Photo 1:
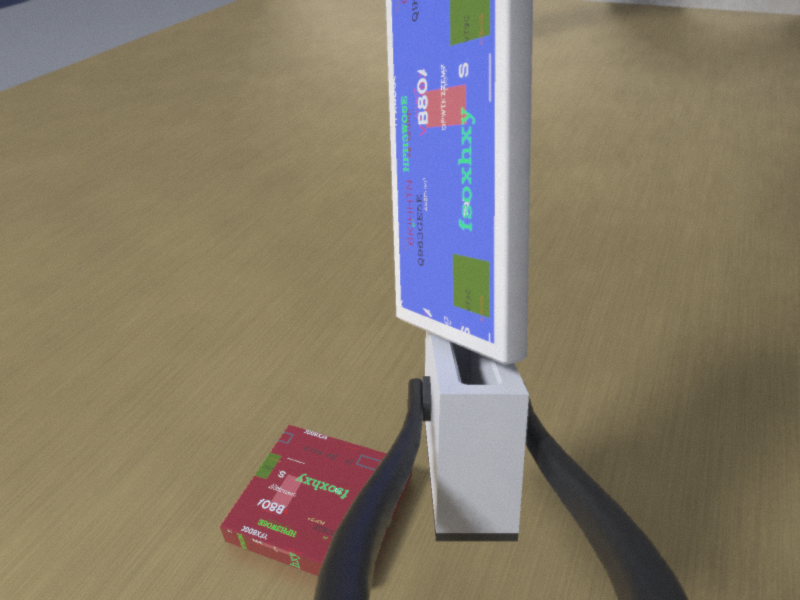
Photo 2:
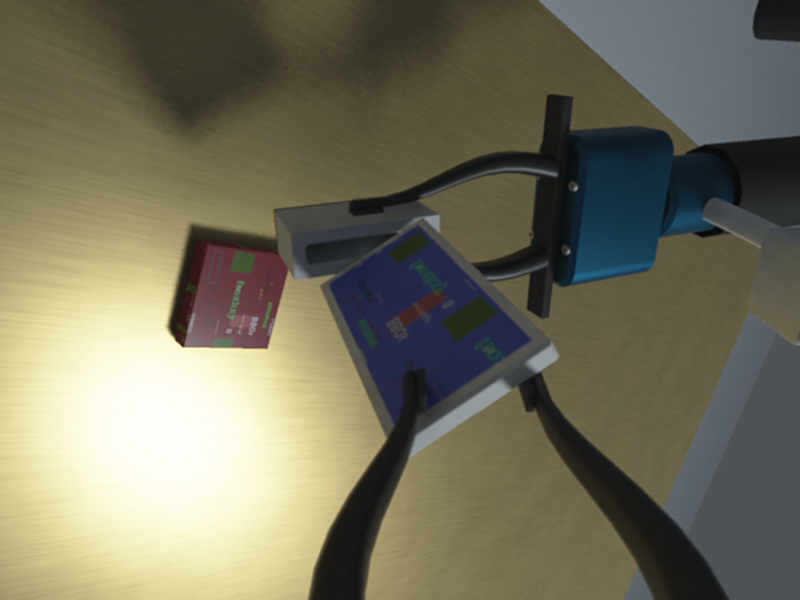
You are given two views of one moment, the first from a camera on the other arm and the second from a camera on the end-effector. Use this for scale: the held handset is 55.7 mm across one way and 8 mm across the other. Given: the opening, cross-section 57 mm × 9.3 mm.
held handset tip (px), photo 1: [454, 337]
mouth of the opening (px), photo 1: [468, 342]
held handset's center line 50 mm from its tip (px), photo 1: [452, 160]
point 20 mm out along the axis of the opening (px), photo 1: [471, 276]
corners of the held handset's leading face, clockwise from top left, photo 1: [400, 319], [415, 317], [522, 360], [504, 364]
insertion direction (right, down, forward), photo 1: [-0.01, 0.96, 0.29]
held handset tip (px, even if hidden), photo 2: [374, 257]
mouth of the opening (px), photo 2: [368, 247]
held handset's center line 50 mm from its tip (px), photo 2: [407, 304]
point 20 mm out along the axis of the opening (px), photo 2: [383, 261]
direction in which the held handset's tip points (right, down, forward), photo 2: [-0.29, -0.42, 0.86]
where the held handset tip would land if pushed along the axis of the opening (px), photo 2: [373, 255]
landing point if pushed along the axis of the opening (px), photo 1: [454, 344]
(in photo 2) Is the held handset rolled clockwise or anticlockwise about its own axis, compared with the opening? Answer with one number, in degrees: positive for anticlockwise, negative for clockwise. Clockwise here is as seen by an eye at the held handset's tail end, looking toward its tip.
29
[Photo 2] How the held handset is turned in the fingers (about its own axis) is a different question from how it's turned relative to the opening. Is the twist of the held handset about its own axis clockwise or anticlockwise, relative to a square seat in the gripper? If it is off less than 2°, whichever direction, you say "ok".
anticlockwise
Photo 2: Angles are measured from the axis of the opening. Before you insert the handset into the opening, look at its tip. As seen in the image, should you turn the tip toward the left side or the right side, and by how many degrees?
The left side, 4 degrees
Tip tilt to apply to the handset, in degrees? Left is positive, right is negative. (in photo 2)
+4°
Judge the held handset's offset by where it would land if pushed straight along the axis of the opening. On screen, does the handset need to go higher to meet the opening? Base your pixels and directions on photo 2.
Yes
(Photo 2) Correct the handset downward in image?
No
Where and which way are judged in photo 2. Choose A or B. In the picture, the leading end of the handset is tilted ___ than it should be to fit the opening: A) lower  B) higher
B
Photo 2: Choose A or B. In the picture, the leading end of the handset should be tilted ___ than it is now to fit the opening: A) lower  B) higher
A
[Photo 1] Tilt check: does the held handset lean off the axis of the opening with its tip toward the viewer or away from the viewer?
toward
